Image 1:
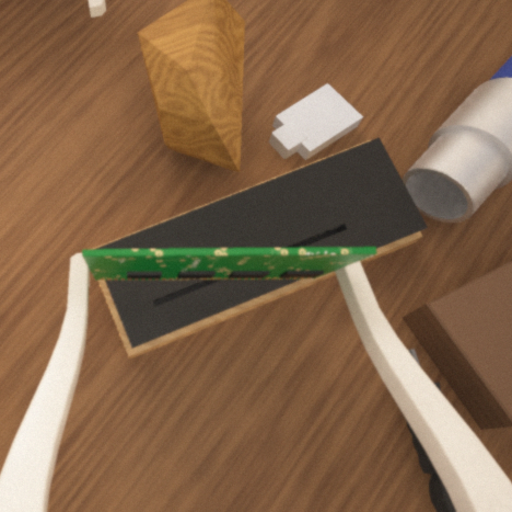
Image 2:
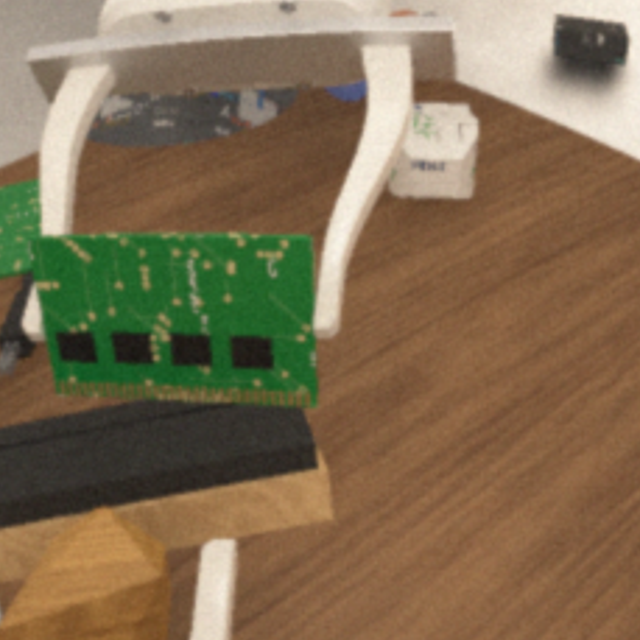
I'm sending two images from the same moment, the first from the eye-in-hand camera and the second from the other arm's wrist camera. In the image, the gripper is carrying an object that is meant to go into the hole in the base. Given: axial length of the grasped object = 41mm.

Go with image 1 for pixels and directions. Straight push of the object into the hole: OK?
No. Turn the object 22° counterclockwise, as seen from its rear end. Shift the object 15.4 mm right and 4.6 mm up in the image. Then push it straight in.
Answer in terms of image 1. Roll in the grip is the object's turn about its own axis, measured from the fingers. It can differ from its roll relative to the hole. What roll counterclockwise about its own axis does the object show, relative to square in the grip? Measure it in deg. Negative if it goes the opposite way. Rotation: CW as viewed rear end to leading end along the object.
0
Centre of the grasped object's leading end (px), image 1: (203,277)
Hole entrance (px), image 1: (251,264)
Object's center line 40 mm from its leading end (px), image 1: (227,252)
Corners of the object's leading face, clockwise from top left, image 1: (99,275), (309,273), (309,279), (99,280)
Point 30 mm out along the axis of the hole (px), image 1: (281,243)
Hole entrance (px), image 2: (118,424)
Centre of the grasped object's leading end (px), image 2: (182,399)
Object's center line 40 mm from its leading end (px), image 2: (163,239)
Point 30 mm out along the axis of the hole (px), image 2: (94,311)
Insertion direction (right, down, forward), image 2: [0.06, 0.77, 0.64]
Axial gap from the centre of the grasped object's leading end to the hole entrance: 4.5 mm
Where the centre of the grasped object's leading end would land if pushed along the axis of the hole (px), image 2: (185,415)
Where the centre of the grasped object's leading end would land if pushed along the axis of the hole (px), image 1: (201,279)
